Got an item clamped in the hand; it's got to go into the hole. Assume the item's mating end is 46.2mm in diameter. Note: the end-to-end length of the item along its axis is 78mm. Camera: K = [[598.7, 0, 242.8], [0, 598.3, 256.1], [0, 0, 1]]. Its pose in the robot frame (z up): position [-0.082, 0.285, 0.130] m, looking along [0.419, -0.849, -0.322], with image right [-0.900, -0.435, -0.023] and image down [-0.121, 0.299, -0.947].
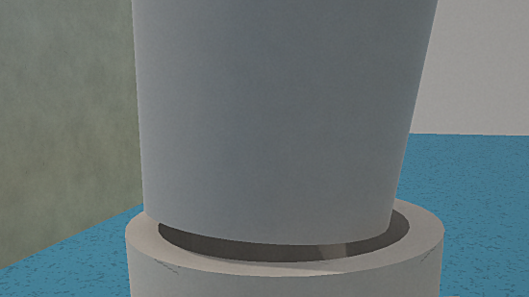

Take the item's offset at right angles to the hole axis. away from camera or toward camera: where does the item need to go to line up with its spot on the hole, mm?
away from camera, 2.4 mm
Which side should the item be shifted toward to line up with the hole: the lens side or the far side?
the far side
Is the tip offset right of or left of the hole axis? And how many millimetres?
3.1 mm left
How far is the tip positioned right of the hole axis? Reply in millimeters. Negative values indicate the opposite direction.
-3.1
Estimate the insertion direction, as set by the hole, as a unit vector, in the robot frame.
[0.00, -0.01, -1.00]
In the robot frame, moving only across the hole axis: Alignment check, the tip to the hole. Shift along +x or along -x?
-x
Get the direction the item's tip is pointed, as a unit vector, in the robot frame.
[0.06, 0.07, -1.00]
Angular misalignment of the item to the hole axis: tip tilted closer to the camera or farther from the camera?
closer
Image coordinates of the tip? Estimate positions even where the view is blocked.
(265, 211)
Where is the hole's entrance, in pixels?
(282, 220)
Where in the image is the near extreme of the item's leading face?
(264, 243)
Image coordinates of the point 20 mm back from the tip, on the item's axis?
(273, 104)
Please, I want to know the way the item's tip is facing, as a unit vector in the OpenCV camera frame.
[-0.06, 0.96, 0.29]
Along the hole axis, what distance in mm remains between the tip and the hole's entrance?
2.4 mm
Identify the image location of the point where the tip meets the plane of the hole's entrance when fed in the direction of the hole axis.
(265, 223)
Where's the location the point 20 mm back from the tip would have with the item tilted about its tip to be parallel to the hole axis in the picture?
(264, 104)
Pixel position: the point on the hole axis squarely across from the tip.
(281, 208)
